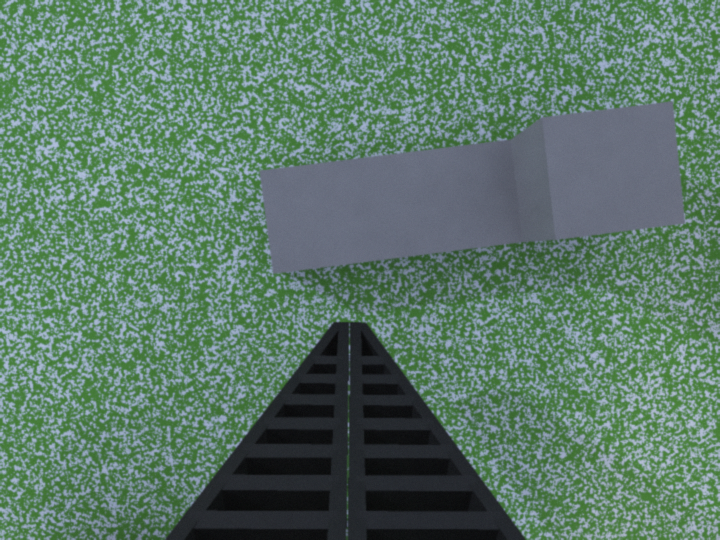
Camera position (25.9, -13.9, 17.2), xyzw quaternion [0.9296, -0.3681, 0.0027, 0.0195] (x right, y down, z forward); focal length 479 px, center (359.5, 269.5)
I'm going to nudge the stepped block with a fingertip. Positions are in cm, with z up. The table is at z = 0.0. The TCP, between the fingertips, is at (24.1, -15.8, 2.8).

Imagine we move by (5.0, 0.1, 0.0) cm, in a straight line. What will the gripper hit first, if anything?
Nothing
